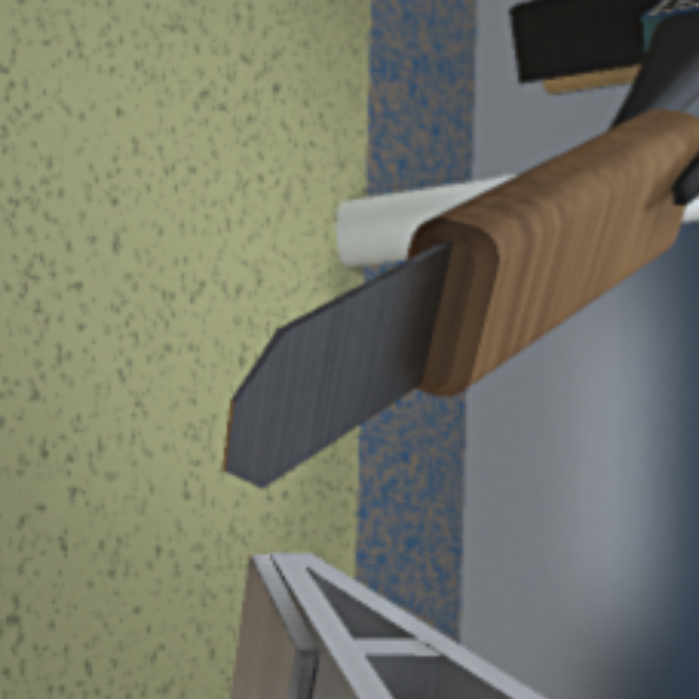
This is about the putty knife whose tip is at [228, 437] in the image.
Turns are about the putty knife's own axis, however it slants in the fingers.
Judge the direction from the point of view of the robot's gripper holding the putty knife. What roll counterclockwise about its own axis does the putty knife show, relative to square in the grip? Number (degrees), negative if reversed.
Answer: 18
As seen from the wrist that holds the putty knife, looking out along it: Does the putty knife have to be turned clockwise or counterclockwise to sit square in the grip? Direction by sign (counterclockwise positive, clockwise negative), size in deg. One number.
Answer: -18
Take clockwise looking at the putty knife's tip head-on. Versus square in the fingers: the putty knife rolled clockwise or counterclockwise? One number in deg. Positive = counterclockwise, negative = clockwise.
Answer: -18
